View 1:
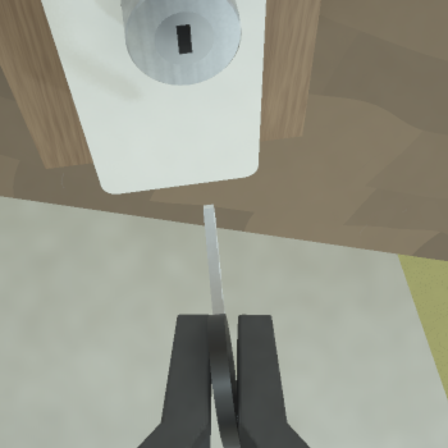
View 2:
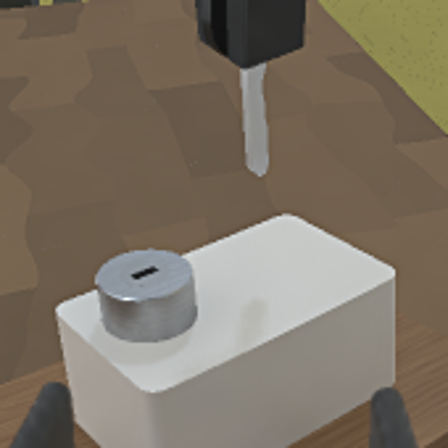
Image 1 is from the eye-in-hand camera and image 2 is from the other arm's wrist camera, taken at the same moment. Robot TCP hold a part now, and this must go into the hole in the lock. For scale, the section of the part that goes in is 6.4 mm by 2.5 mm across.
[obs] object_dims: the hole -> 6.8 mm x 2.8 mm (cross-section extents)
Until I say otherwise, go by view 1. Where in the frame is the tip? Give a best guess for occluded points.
(208, 207)
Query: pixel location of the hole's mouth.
(184, 39)
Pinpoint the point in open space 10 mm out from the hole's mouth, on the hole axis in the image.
(190, 73)
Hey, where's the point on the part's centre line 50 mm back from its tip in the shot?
(226, 393)
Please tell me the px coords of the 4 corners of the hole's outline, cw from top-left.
(176, 25), (190, 23), (192, 52), (179, 54)
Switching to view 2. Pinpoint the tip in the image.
(259, 173)
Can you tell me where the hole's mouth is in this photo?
(144, 273)
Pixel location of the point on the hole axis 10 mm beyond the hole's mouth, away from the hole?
(140, 238)
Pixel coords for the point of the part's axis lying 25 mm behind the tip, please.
(254, 86)
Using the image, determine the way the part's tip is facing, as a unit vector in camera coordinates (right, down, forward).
[0.03, 0.94, 0.34]
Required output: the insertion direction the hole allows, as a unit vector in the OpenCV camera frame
[0.03, 0.96, 0.26]
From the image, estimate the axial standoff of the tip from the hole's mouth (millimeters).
14 mm
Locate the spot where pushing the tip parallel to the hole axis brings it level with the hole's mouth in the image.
(262, 221)
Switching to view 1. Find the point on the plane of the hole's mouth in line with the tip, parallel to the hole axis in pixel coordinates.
(201, 163)
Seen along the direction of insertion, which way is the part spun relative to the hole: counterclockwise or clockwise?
It's spun counterclockwise.
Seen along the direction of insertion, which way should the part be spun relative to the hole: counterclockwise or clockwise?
It should be spun clockwise.
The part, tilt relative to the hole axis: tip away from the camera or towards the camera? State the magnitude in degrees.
Away, 3°
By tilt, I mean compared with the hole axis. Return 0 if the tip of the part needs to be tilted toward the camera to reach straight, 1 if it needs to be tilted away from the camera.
0
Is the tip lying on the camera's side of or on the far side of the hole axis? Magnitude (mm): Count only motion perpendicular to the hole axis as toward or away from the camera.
Far side, 38 mm
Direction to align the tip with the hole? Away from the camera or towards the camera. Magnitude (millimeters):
Towards, 38 mm
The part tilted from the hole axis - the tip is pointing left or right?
Right
